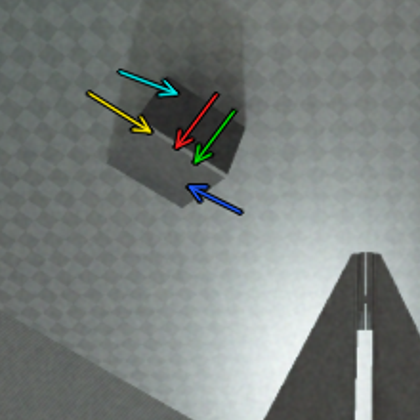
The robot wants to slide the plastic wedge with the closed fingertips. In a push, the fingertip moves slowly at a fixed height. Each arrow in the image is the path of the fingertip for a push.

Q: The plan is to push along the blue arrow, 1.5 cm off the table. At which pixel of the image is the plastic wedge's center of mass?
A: [176, 147]

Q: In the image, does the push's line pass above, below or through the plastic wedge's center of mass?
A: Below it

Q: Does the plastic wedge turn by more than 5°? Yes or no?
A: Yes
